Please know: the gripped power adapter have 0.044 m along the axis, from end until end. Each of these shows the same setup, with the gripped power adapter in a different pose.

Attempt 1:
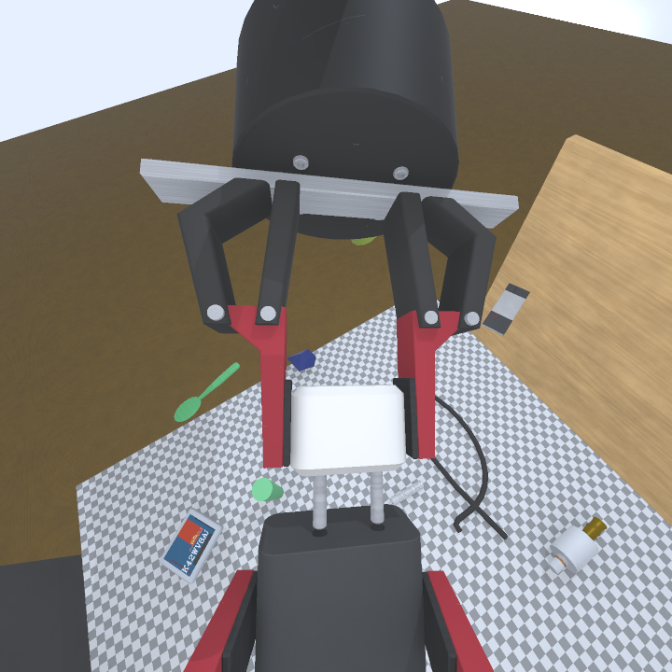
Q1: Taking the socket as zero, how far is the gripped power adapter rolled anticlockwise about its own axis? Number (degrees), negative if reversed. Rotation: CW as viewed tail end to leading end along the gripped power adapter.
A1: 0
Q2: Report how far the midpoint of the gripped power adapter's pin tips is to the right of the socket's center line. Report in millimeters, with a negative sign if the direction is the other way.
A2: 0.0
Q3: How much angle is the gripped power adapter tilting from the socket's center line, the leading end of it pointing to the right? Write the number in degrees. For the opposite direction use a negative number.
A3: 0
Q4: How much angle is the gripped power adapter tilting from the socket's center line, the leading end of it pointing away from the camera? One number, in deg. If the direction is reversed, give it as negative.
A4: 0
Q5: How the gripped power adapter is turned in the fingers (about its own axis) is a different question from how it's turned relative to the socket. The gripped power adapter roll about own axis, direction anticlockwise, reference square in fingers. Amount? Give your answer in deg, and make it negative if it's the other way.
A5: 0
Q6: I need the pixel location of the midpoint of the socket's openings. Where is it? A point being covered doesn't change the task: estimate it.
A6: [349, 529]

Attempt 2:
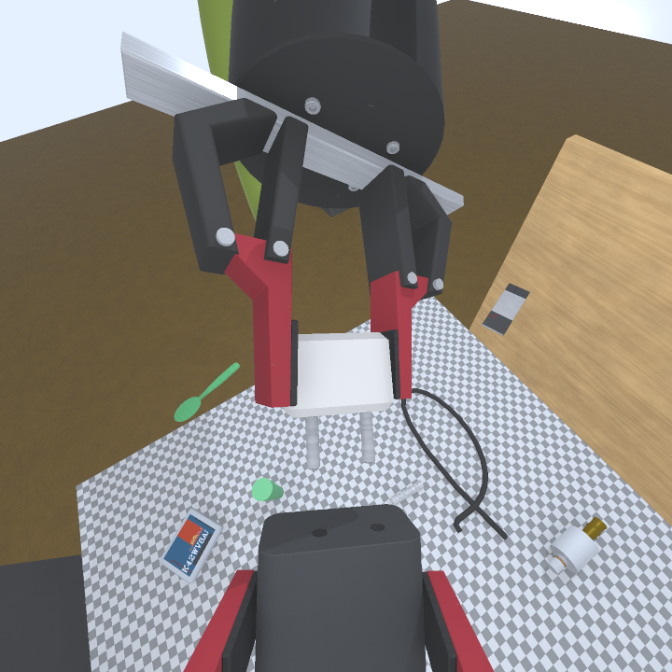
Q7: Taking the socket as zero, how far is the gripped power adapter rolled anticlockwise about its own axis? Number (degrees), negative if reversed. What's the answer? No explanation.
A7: +1
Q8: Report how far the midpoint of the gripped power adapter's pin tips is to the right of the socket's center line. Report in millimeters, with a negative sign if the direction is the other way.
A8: -2.2
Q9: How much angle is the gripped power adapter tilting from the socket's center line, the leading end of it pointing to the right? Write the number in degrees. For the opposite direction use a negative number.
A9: +3
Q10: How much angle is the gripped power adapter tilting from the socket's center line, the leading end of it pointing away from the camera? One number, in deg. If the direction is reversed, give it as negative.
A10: -1
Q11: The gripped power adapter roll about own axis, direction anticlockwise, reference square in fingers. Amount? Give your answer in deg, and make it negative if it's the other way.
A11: -21
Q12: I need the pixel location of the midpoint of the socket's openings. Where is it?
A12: [349, 529]

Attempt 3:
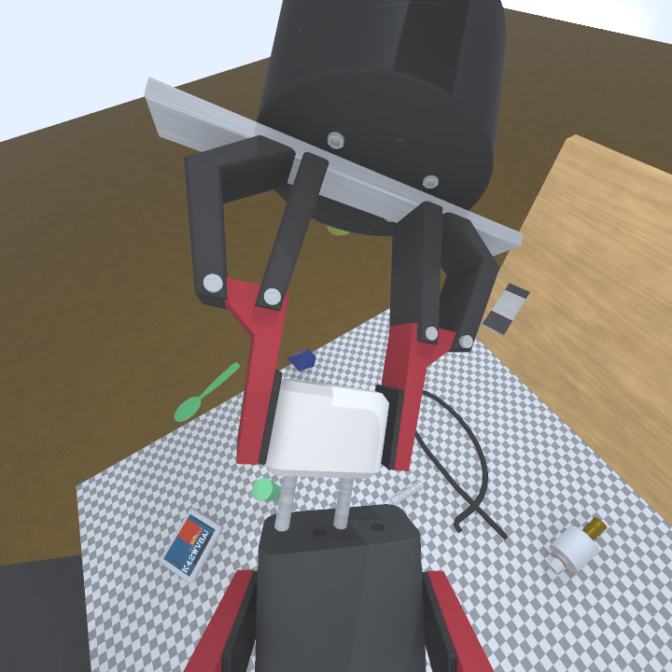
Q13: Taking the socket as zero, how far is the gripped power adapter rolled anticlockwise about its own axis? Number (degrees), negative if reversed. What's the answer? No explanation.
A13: +11
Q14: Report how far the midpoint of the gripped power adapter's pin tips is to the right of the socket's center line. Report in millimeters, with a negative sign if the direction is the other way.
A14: -11.9
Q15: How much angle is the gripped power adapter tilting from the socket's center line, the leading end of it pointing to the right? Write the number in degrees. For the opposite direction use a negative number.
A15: -10
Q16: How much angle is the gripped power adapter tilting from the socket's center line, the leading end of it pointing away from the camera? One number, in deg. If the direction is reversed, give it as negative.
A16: +2
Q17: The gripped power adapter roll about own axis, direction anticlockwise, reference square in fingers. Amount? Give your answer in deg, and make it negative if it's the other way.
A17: 0
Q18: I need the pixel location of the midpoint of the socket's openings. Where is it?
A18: [349, 529]

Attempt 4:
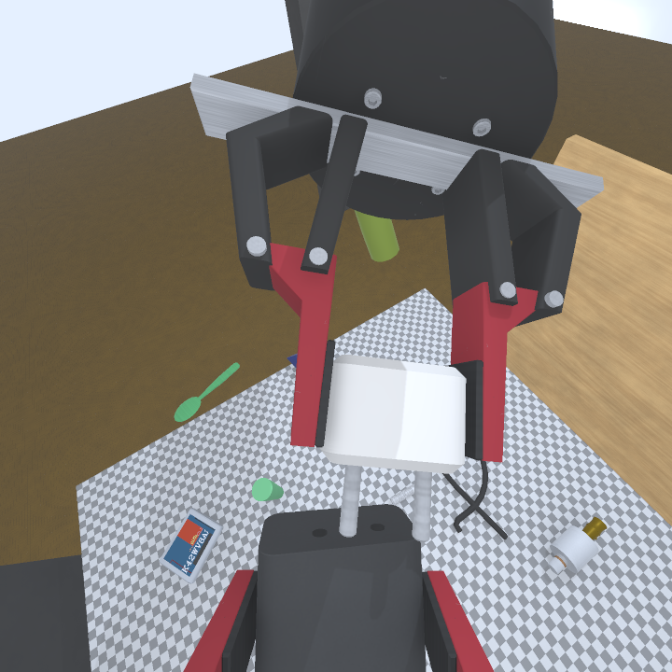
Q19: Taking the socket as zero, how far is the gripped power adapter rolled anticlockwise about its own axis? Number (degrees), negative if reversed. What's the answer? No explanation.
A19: -3
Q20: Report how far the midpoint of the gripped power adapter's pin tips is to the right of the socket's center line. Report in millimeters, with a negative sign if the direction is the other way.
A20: +10.0
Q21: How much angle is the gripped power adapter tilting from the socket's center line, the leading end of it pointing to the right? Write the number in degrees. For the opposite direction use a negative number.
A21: -6
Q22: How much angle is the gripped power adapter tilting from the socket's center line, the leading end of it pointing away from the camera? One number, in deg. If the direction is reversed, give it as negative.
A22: -5
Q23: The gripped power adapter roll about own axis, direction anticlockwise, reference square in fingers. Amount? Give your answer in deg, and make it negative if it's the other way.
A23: -4
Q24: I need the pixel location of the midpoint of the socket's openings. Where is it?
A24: [349, 529]

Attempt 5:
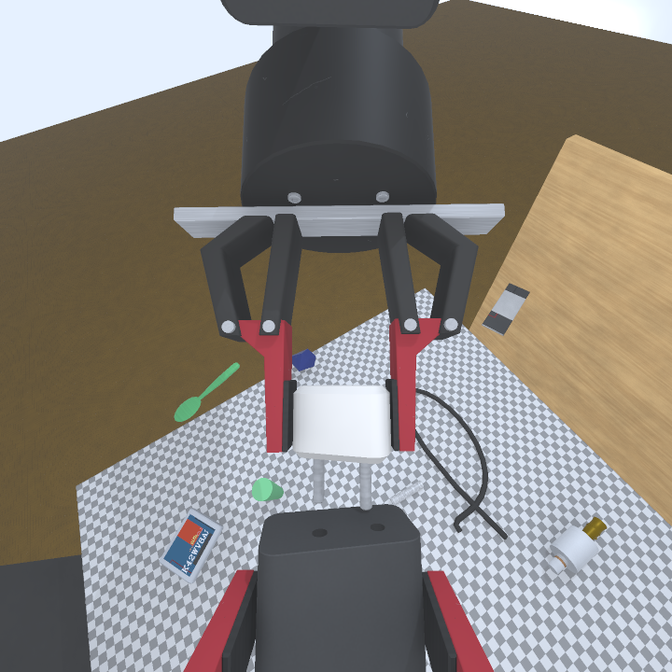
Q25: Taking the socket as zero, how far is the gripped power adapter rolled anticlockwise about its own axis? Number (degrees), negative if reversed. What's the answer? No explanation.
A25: -28
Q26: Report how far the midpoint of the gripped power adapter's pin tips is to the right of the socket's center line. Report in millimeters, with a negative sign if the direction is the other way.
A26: -2.5
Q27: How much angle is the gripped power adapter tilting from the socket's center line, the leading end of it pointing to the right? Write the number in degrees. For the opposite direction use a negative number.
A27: 0
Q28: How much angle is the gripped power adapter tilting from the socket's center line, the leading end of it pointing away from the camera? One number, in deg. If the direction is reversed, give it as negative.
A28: 0
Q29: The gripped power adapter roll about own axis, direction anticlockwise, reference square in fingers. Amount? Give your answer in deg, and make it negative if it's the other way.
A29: -19
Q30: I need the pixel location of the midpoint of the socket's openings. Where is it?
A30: [349, 529]

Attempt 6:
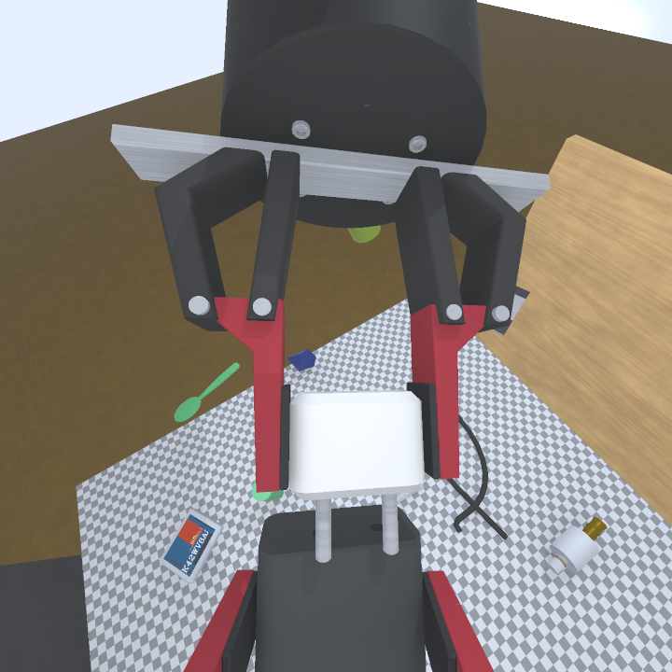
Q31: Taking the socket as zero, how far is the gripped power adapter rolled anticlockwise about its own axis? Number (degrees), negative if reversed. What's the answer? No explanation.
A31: 0
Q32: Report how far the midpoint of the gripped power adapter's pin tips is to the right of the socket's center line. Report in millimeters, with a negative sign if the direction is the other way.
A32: +2.5
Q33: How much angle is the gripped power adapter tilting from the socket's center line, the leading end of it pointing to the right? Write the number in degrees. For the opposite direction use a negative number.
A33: 0
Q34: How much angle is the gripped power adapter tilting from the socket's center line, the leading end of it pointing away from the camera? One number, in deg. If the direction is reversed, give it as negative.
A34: 0
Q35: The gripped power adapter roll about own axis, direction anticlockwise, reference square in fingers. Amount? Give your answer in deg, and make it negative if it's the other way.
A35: 0
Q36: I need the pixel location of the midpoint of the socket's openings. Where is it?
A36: [349, 529]
